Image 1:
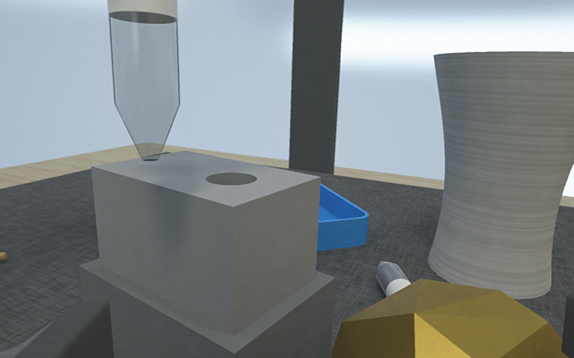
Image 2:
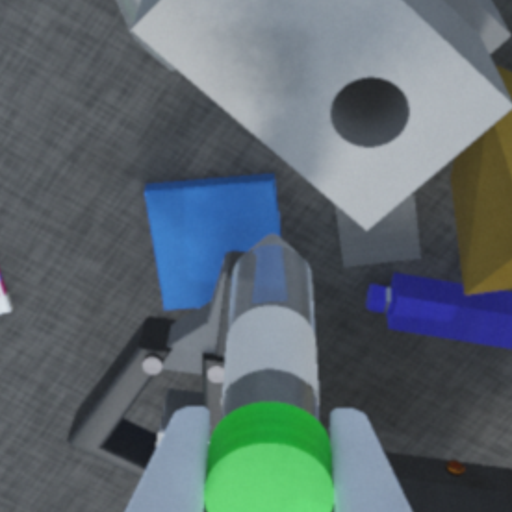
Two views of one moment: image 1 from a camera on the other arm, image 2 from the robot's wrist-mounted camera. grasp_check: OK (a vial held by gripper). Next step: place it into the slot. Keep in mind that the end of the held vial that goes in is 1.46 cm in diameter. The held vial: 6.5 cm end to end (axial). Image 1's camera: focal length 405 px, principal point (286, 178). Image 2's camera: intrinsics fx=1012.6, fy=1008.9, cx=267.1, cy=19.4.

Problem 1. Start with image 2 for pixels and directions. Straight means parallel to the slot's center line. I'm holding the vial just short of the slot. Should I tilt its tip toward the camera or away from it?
Toward the camera.

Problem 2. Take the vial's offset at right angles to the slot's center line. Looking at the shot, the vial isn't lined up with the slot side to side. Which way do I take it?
Right

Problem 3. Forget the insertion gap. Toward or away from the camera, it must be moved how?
Toward the camera

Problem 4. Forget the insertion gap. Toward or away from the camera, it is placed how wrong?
Too far away from the camera

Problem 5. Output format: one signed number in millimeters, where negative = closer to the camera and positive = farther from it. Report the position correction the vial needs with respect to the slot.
-21.2
